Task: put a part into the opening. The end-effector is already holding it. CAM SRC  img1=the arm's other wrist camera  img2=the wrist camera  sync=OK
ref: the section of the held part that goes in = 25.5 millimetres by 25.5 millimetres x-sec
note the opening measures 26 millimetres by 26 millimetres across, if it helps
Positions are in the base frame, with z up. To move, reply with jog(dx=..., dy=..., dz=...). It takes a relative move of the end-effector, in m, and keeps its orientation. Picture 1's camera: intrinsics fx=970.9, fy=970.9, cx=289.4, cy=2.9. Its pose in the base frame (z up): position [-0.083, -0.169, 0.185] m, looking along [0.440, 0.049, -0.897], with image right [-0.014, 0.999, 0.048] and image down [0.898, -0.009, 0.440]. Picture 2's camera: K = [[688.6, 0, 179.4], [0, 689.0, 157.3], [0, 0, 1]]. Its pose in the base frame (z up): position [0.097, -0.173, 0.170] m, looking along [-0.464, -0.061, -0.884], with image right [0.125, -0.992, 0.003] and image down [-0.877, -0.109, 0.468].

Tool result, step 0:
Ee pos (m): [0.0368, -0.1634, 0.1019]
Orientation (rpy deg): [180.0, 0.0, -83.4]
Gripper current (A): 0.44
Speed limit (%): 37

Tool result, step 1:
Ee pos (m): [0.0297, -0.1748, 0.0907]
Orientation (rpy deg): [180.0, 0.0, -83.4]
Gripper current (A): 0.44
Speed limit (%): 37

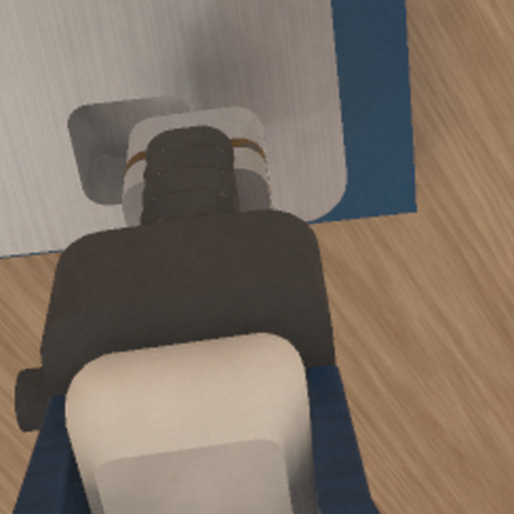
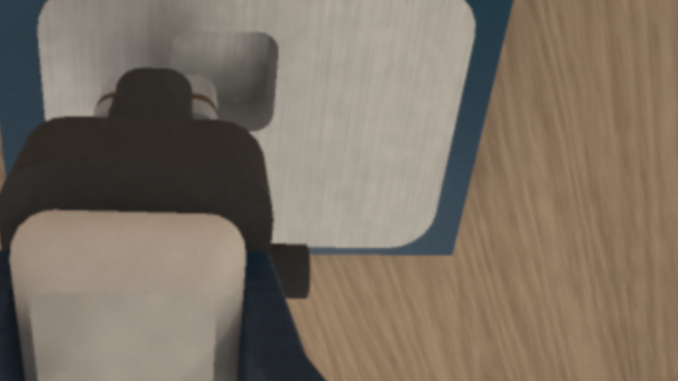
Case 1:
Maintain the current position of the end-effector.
jog(dx=0.0000, dy=0.0000, dz=0.0000)

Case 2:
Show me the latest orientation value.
[180.0, 0.0, -83.4]
